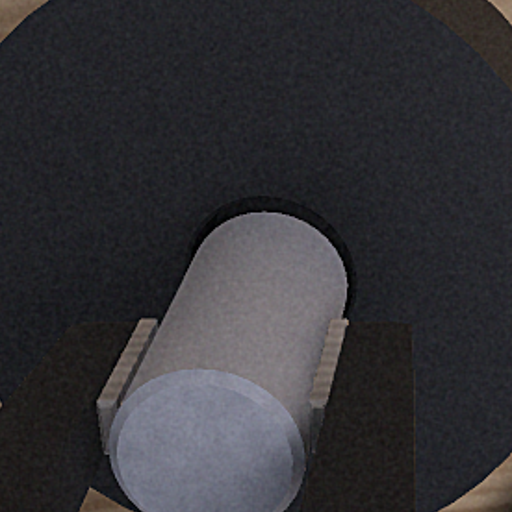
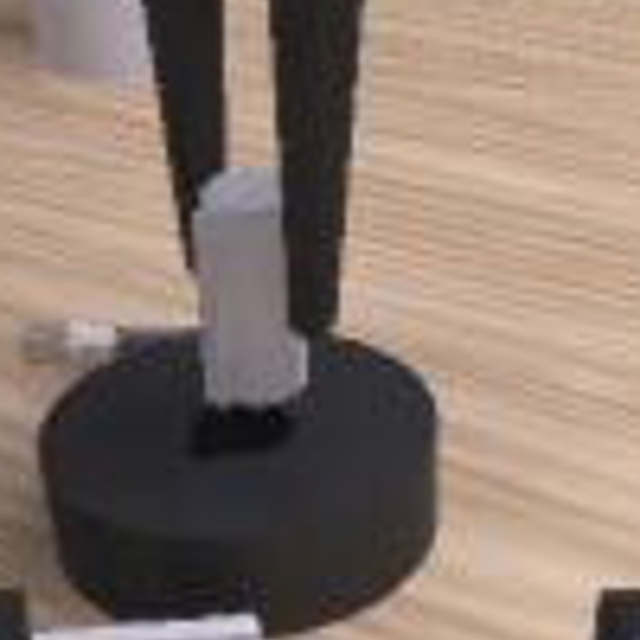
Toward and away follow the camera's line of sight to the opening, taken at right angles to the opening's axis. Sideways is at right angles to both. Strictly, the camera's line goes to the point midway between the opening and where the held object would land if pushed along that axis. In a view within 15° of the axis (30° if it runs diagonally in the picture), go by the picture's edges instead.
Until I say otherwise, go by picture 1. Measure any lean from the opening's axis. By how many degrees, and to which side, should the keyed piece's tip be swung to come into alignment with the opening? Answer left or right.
5 degrees, right
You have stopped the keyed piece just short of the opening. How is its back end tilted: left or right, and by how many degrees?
Right, 5°
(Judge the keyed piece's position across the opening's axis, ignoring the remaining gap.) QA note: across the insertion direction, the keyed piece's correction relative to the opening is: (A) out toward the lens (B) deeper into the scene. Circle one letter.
B
